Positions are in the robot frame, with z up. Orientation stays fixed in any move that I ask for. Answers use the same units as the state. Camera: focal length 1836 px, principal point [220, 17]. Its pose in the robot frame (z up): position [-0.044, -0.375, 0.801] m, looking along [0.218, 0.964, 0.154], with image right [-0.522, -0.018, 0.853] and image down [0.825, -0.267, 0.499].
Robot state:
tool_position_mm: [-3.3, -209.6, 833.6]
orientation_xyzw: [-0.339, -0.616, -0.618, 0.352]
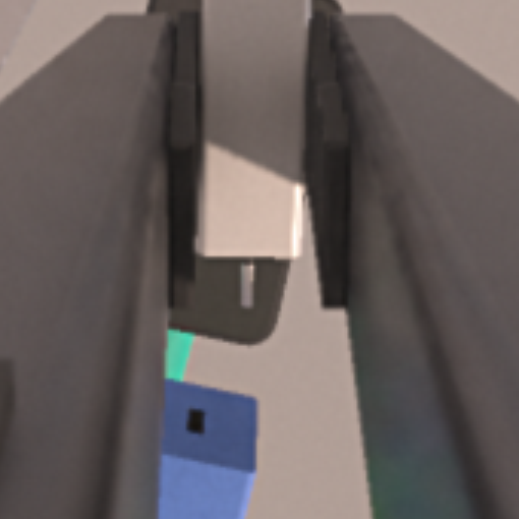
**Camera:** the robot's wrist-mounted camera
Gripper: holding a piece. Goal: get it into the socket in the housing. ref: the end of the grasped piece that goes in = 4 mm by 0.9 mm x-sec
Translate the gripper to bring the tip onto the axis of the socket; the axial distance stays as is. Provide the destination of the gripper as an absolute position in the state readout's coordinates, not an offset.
[-2.3, -217.2, 830.9]
